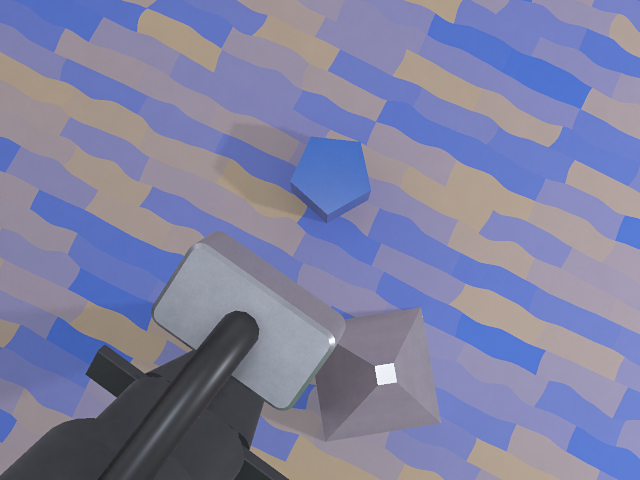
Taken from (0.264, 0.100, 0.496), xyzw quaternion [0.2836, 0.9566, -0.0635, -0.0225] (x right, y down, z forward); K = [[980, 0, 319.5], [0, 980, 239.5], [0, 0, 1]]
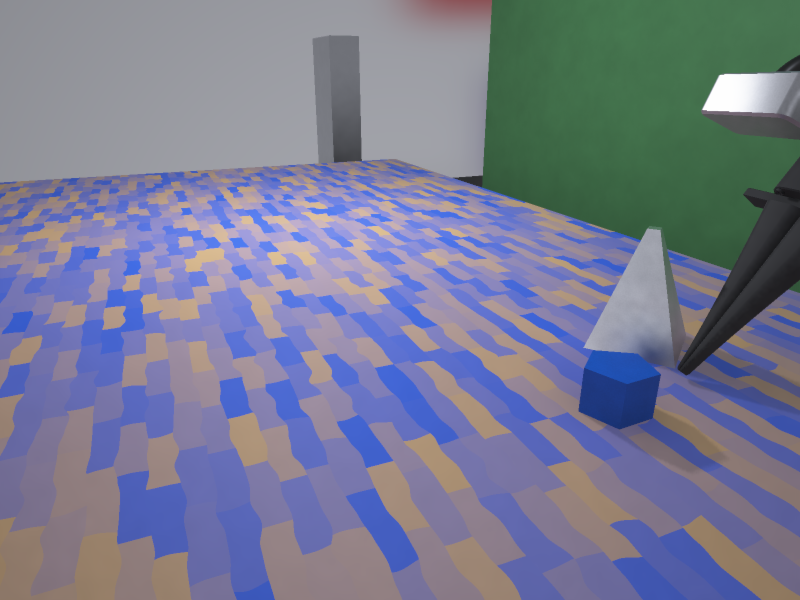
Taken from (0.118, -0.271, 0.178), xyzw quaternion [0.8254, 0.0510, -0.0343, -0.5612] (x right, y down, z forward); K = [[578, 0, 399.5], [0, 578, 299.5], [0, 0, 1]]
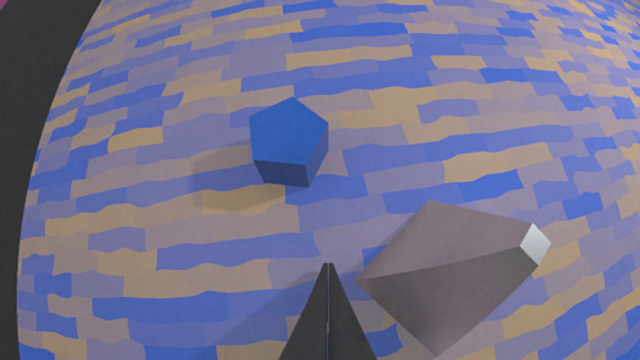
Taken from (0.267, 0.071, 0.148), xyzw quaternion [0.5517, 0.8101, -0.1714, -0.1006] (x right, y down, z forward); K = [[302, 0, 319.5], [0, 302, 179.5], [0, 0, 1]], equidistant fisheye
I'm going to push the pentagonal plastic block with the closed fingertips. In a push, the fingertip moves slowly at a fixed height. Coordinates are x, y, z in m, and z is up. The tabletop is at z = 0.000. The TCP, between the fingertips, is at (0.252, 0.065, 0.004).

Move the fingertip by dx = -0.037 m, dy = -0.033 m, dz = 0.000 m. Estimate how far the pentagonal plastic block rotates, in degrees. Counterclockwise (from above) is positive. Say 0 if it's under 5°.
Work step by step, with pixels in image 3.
The push goes from (328, 267) to (294, 176).
In image 3, it goes mostly up.
The center of mass is at (288, 144). Projected to the push's height, it's at (290, 153).
The push's line passes through the center of mass.
Pushing up, through the center of mass, slides it with almost no turn.
Answer: 0
